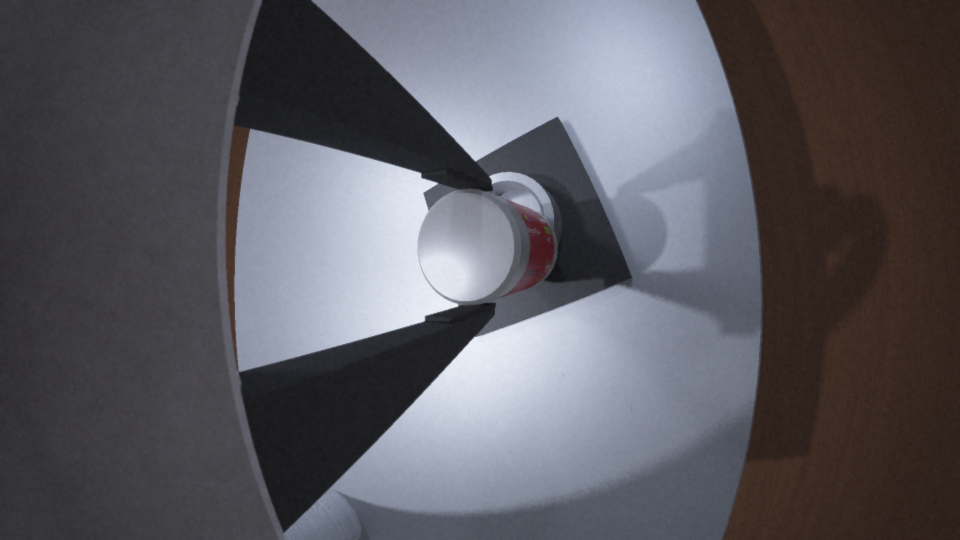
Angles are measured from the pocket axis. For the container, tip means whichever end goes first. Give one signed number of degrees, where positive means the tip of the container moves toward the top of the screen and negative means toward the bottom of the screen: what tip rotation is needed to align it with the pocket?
-4
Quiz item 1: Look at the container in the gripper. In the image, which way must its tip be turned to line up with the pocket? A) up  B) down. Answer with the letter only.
B
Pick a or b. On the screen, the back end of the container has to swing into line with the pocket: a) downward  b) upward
b
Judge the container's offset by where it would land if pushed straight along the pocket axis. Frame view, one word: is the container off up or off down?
down
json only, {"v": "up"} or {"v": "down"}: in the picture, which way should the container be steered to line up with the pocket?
{"v": "up"}
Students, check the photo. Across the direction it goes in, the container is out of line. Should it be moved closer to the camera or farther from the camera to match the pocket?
Farther
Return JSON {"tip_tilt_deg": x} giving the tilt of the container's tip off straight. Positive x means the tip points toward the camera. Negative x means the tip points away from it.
{"tip_tilt_deg": -4}
